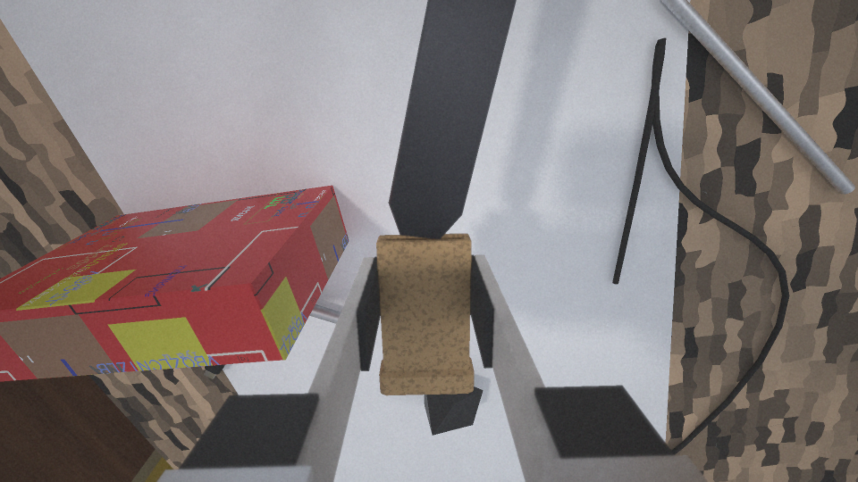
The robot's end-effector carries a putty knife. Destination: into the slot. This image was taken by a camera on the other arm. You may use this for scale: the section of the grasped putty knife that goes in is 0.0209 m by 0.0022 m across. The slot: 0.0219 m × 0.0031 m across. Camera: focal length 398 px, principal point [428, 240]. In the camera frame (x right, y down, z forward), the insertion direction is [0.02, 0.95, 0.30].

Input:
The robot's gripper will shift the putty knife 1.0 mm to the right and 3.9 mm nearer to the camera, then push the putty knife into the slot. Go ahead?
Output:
Not yet. That move goes the wrong way. Tilt the putty knife's tail end 13.4° to the left, pivoting on its tip. Twist it 18.5° clockwise, as seen from its tail end. Shift the putty knife 1.0 mm to the right and 3.9 mm further from the camera. Then push it straight in.
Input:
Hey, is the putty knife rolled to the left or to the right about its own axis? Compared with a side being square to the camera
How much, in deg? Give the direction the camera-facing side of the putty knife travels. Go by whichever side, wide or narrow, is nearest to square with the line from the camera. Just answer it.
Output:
Right, 22.0°
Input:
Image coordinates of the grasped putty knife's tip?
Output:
[420, 236]
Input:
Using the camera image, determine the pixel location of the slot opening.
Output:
[423, 237]
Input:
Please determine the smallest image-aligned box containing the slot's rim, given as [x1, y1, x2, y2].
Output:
[385, 235, 462, 240]
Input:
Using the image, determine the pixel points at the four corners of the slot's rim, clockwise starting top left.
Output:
[386, 236], [461, 235], [462, 238], [385, 240]
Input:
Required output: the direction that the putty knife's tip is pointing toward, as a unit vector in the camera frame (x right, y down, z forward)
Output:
[-0.22, 0.93, 0.29]
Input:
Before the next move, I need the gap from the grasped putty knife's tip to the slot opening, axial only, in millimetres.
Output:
1.5 mm
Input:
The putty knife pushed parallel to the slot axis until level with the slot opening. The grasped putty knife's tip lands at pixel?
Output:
[420, 241]
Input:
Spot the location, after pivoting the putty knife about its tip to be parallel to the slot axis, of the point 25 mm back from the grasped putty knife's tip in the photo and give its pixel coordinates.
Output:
[417, 144]
